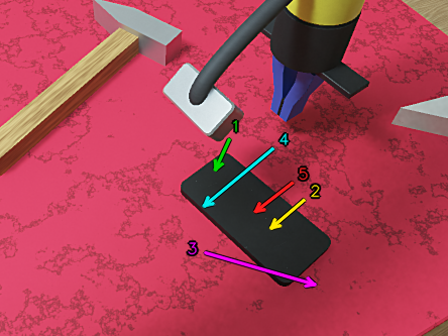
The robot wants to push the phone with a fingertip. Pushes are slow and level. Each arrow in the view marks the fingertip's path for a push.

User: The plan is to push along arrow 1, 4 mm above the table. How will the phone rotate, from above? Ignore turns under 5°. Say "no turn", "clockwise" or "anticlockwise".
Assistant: anticlockwise
